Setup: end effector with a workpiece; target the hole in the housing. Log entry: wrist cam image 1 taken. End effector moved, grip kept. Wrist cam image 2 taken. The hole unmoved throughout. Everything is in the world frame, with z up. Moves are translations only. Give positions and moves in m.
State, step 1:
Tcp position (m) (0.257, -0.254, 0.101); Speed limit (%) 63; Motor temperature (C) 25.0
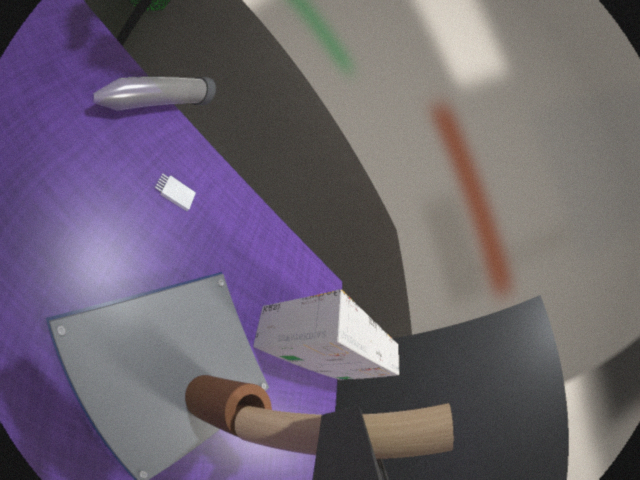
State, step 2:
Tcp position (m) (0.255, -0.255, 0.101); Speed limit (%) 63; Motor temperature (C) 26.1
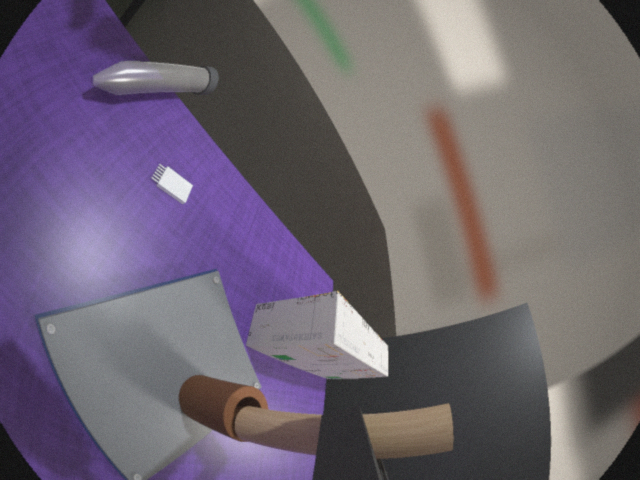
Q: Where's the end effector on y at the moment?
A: -0.255
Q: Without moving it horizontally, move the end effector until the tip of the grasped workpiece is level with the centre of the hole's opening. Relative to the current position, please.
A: (0.000, 0.000, -0.002)
